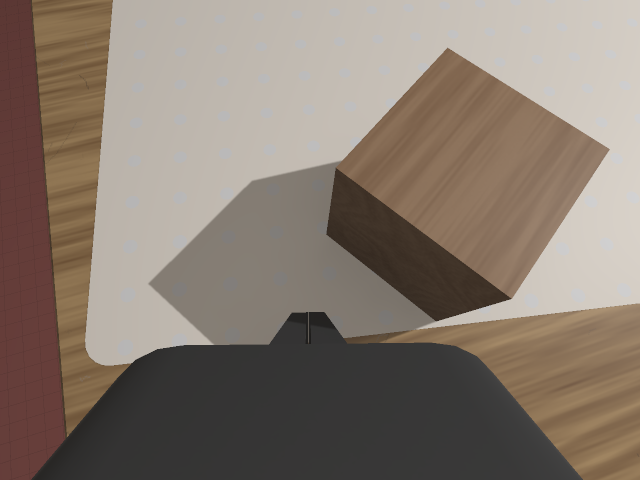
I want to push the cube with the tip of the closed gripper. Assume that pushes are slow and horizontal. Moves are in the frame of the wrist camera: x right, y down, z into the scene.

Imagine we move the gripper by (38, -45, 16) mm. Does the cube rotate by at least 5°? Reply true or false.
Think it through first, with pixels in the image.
The push goes from (308, 323) to (394, 216).
In the image, it goes mostly up.
The center of mass is at (441, 199). Projected to the push's height, it's at (426, 218).
The push's line passes left of the center of mass.
Pushing up, left of the center of mass, turns it clockwise.
Answer: true
